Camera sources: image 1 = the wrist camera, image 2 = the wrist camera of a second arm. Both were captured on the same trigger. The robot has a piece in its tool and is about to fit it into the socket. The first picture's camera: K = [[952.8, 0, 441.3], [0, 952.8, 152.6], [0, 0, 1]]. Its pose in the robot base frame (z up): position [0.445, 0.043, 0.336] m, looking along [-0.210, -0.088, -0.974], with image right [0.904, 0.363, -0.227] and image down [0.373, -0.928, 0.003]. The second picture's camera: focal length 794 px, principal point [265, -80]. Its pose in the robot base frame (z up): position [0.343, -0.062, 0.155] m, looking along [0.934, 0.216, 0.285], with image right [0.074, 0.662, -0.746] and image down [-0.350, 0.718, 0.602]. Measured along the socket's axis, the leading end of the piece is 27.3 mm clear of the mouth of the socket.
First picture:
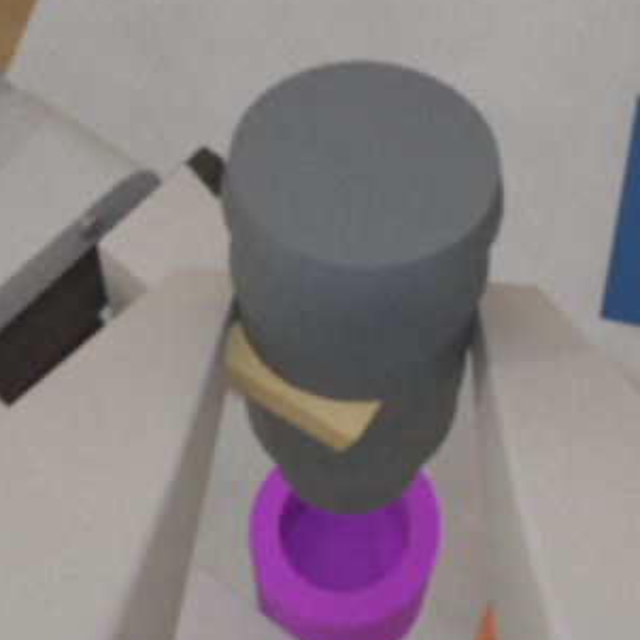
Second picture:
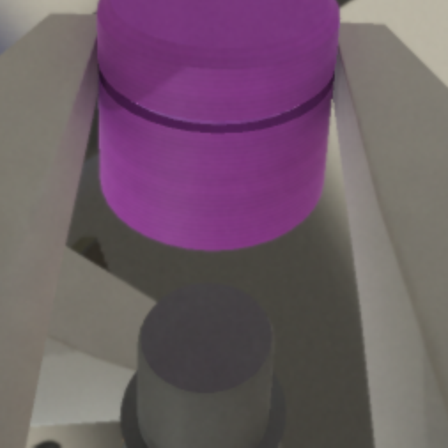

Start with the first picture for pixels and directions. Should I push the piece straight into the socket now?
Yes. It's lined up and straight, so slide it straight in.
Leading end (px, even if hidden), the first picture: [349, 441]
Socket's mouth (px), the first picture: [345, 523]
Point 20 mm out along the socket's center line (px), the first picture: [348, 466]
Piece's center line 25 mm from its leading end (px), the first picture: [355, 335]
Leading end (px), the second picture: [206, 333]
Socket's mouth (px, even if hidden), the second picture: [213, 167]
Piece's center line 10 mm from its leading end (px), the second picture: [204, 387]
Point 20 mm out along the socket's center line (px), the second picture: [208, 291]
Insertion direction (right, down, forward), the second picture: [0.06, -0.93, -0.35]
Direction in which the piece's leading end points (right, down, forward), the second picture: [0.06, -0.93, -0.35]
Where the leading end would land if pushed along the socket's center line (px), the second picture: [213, 168]
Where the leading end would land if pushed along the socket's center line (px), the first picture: [344, 523]
